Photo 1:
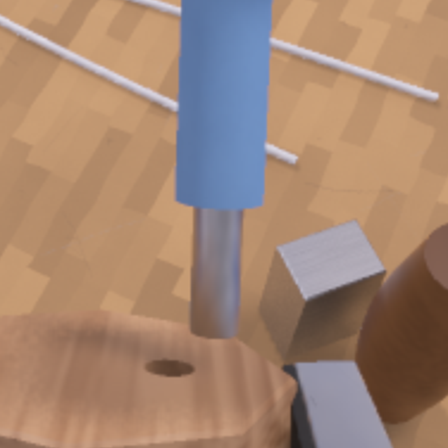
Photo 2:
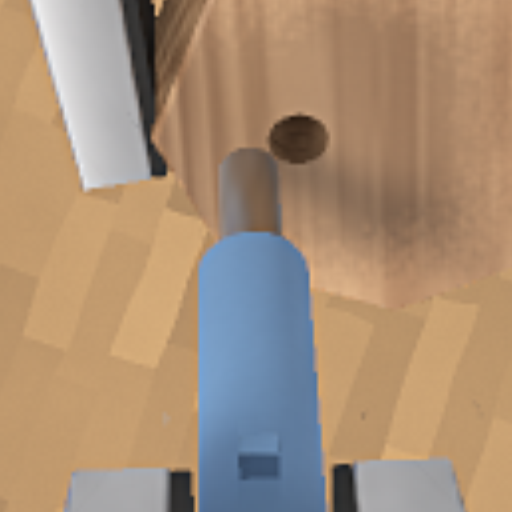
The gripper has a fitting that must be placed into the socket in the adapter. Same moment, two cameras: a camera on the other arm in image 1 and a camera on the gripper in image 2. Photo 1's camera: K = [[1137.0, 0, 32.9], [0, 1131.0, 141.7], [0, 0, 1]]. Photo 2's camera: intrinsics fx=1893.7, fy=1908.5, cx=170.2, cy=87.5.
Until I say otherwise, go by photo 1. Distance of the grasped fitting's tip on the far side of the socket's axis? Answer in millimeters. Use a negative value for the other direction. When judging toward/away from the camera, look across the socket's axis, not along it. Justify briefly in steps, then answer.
Photo 1: tip at (213, 332), socket at (169, 367)
Photo 2: tip at (249, 169), socket at (298, 139)
Let g be the gap along the axis, d the offset away from photo 1's camera, and s the offset to the right in photo 1
s ≈ 3.7 mm
In photo 1 it looks 3.3 mm out along the axis: 0.95 g + 0.32 d - 0.01 s = 3.3
In photo 2 it looks 1.9 mm out along the axis: 0.59 g + 0.8 d - 0.04 s = 1.9
Solving: g = 3.5 mm, d = 0.0 mm
=> 0.0
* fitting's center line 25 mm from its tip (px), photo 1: (224, 41)
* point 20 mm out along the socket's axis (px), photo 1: (176, 141)
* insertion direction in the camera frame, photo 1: [-0.01, 0.99, 0.14]
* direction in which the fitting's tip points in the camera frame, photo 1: [-0.01, 0.99, 0.14]
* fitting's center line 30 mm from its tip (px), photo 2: (261, 480)
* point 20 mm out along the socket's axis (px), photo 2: (312, 324)
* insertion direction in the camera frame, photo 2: [0.01, -0.57, 0.82]
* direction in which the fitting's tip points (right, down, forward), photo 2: [0.01, -0.57, 0.82]
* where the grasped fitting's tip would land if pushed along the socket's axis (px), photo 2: (248, 140)
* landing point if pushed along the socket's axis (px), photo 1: (212, 370)
